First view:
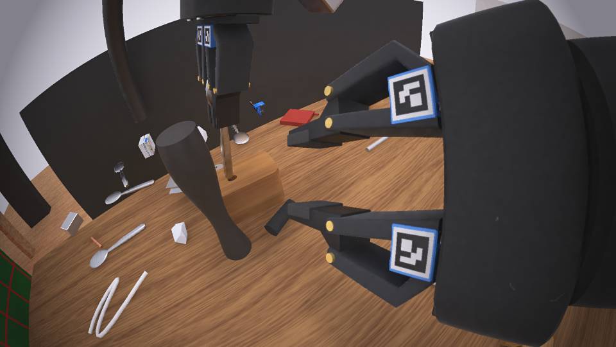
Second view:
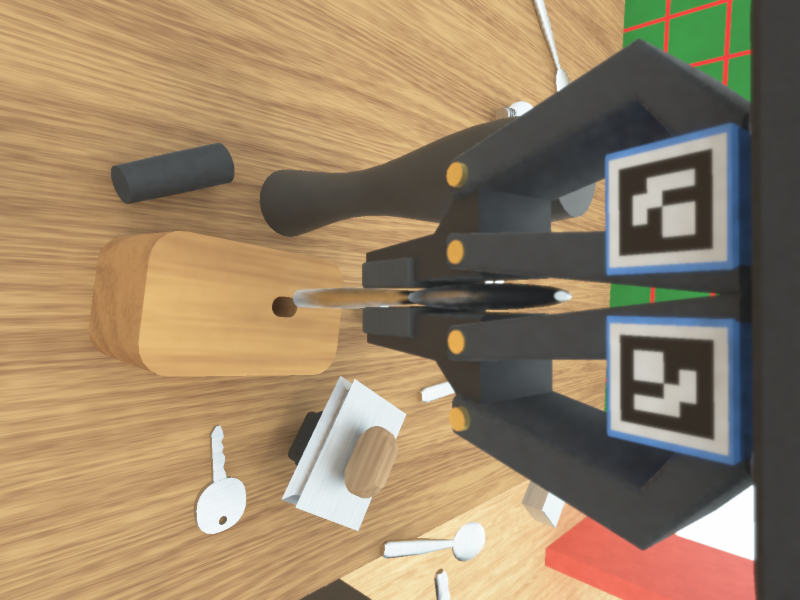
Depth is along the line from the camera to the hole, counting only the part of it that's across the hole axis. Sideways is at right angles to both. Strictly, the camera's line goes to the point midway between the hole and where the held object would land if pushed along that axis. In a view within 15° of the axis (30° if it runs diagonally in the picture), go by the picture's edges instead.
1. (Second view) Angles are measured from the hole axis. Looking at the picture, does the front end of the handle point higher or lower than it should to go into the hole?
lower
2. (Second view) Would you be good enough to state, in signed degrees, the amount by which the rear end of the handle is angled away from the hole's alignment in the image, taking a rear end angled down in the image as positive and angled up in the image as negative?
-2°
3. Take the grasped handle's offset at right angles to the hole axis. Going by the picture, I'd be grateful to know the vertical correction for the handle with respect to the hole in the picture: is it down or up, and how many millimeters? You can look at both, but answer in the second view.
Down, 4 mm
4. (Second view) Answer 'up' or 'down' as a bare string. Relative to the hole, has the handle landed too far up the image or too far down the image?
up
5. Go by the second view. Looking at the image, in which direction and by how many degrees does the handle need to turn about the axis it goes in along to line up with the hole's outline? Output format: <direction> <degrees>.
clockwise 7
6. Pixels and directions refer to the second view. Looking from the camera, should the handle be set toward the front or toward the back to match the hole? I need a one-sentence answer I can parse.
It should be set toward the front.
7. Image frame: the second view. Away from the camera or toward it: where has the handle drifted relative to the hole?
Away from it
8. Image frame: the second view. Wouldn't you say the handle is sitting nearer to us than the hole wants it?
No
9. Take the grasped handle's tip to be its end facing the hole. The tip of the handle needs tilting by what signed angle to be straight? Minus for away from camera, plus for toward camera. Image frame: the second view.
+12°
